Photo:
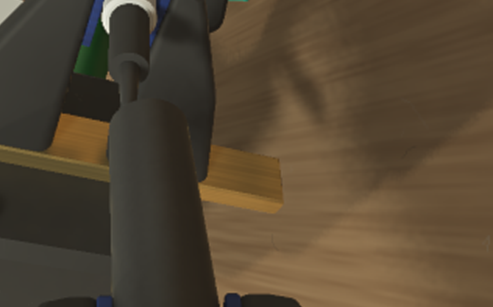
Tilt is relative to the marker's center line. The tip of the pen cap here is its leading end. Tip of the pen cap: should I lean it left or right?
Right.
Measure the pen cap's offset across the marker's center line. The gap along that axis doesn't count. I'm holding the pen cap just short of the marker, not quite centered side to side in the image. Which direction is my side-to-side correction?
Leftward.
